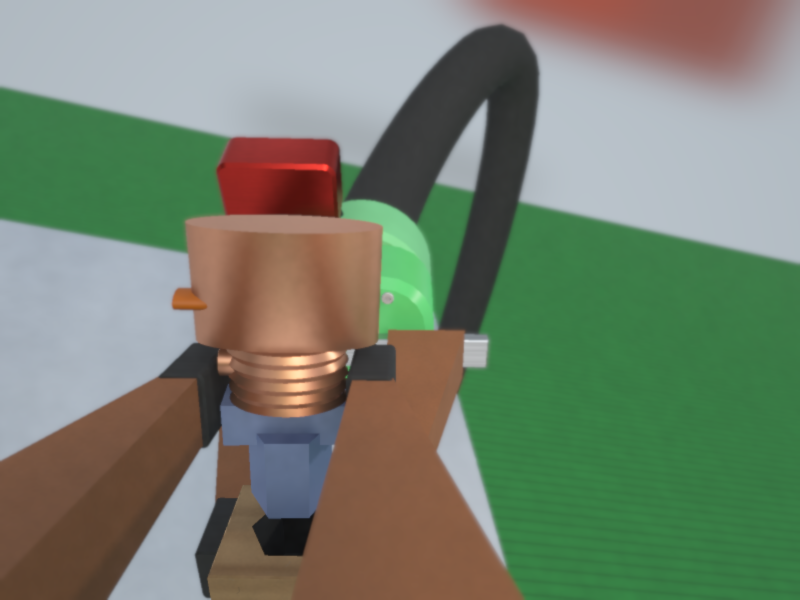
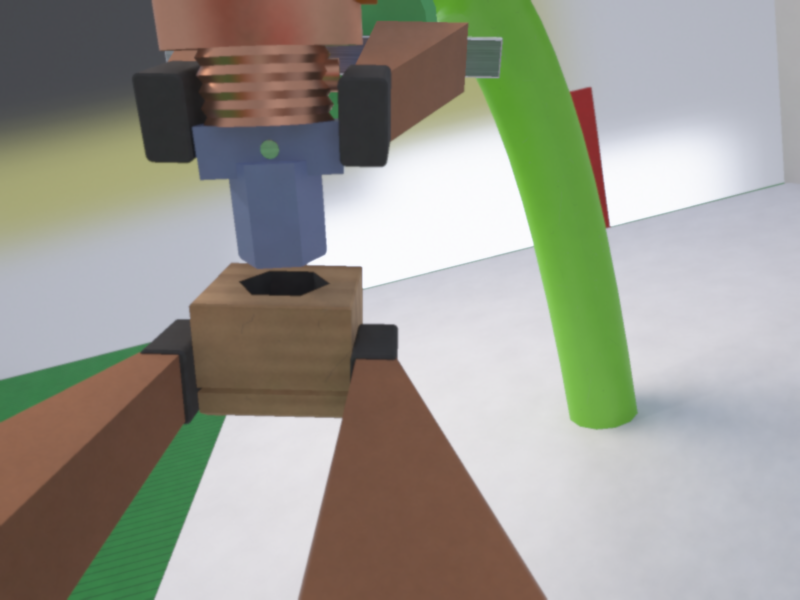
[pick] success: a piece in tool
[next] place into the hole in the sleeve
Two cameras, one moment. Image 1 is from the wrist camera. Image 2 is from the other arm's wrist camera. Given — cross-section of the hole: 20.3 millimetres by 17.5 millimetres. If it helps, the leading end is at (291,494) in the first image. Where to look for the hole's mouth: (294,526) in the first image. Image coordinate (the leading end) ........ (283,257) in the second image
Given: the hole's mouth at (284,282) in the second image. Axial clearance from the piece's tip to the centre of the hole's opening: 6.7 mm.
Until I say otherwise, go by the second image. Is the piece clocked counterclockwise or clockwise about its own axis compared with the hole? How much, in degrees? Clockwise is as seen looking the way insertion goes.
counterclockwise, 5 degrees
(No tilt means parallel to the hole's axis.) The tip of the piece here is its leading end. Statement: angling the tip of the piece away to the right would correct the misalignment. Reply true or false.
false
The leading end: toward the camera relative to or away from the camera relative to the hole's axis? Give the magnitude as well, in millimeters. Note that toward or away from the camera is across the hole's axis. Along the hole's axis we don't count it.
toward, 3.3 mm
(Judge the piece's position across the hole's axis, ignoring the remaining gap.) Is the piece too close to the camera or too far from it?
Too close
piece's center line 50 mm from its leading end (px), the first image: (287,299)
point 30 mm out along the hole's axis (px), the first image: (285,419)
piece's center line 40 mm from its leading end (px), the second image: (262,52)
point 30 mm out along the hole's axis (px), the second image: (277,142)
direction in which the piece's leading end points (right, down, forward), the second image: [0.03, 0.94, 0.35]
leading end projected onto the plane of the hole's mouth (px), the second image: (285,287)
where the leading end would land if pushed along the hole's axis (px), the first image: (293,516)
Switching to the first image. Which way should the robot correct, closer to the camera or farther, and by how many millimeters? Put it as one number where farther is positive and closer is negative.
-3.3 mm
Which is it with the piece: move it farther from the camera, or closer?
Move it closer to the camera, 3.3 mm.
